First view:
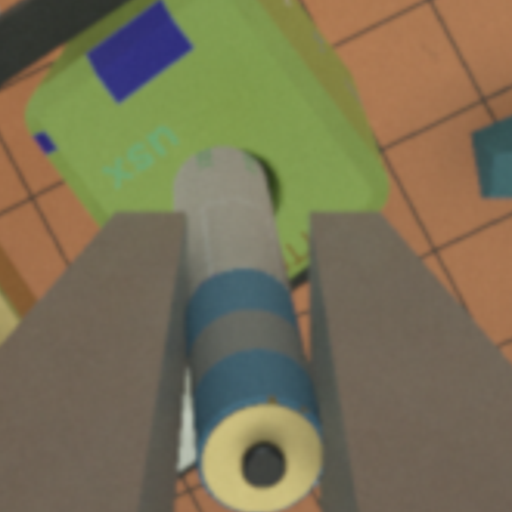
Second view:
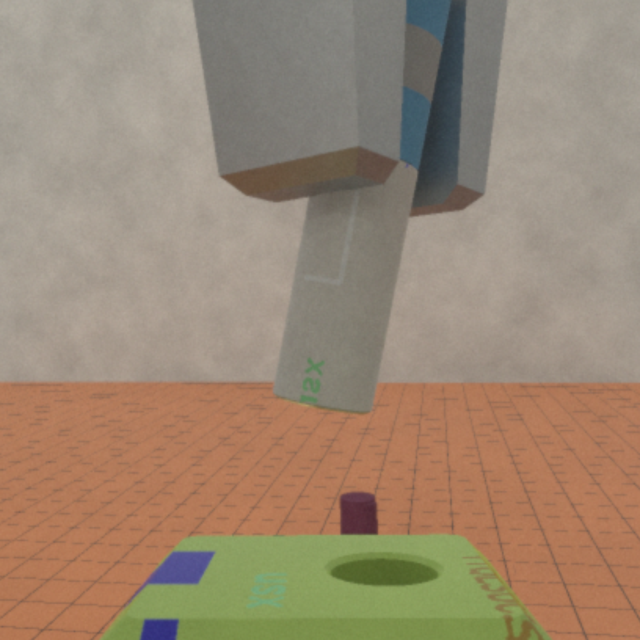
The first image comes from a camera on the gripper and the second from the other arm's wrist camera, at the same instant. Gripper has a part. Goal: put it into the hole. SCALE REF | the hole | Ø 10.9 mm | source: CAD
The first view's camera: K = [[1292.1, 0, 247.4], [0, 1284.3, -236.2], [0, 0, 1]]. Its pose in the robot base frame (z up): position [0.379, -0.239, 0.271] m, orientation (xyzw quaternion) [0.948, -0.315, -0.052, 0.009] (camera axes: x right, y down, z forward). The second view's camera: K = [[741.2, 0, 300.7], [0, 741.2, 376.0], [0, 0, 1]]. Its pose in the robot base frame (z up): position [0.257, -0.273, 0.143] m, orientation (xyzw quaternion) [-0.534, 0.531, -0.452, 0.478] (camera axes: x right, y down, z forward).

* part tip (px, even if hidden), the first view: (219, 188)
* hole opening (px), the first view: (237, 195)
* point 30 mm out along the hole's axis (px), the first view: (235, 291)
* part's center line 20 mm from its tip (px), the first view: (235, 288)
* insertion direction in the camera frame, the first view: [0.00, 0.01, 1.00]
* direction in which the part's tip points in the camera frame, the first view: [-0.10, -0.16, 0.98]
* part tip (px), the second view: (321, 404)
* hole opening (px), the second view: (383, 567)
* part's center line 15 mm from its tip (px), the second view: (348, 262)
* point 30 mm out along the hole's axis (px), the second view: (380, 271)
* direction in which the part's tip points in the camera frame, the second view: [-0.18, 0.98, 0.06]
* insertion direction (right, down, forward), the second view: [0.01, 1.00, 0.03]
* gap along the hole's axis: 16 mm
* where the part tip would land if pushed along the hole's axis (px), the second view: (323, 562)
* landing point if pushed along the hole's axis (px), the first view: (222, 146)
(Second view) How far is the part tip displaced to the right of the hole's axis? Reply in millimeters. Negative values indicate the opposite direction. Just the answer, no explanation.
-6
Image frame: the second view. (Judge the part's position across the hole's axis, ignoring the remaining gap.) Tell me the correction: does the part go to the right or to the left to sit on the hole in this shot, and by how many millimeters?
To the right, 6 millimeters
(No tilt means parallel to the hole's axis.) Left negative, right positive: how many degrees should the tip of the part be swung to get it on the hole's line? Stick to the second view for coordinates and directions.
11°
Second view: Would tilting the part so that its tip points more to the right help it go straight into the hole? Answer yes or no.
yes
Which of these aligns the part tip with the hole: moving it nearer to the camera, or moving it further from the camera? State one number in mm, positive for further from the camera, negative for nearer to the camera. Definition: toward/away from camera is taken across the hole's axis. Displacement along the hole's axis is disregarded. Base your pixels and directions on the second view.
-2
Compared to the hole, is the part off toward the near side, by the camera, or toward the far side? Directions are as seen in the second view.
Toward the far side, 2 mm.
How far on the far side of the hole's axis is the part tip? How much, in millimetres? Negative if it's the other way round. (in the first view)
-6
